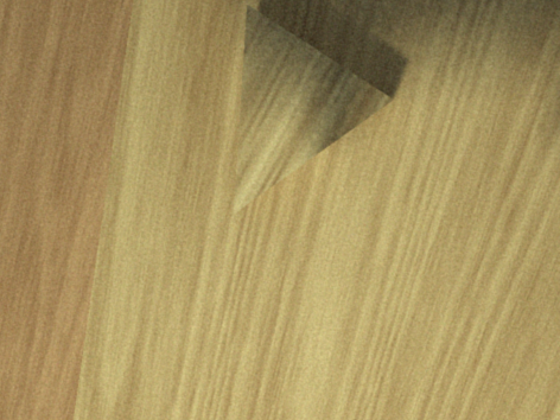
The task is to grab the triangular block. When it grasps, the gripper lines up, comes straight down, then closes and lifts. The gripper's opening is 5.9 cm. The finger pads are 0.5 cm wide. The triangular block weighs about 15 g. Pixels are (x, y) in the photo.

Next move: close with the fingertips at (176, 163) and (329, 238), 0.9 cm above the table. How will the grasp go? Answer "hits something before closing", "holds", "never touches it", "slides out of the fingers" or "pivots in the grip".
holds
